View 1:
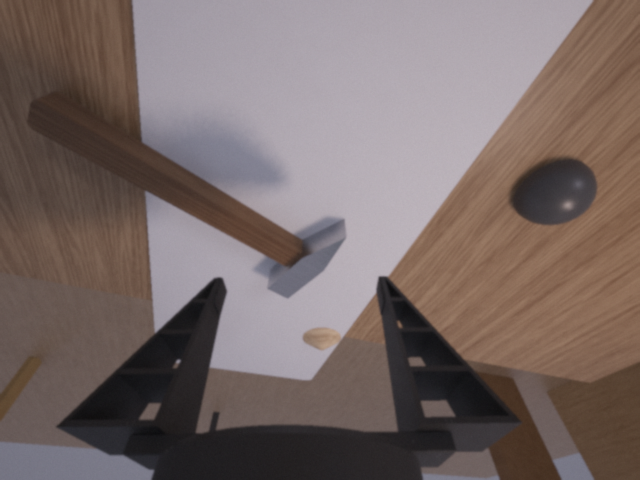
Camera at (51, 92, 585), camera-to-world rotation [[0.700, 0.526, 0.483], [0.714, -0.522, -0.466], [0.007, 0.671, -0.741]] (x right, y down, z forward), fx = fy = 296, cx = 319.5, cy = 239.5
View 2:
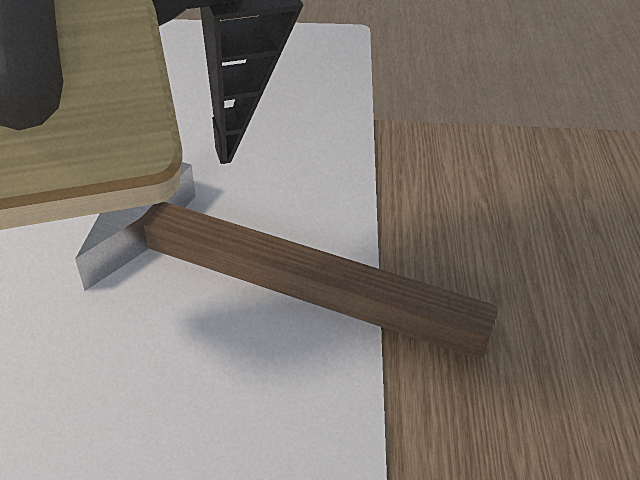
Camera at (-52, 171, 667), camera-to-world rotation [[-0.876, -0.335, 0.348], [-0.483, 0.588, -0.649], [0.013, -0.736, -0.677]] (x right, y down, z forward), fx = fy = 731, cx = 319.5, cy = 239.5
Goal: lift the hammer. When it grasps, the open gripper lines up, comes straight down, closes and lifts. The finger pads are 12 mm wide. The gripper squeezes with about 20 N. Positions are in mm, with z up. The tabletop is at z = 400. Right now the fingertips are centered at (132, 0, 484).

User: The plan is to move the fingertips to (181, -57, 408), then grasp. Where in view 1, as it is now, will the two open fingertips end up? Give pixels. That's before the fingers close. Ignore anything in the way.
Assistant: (256, 271) and (346, 270)

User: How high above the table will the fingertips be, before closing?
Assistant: 8 mm

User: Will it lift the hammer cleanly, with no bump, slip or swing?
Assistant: Yes
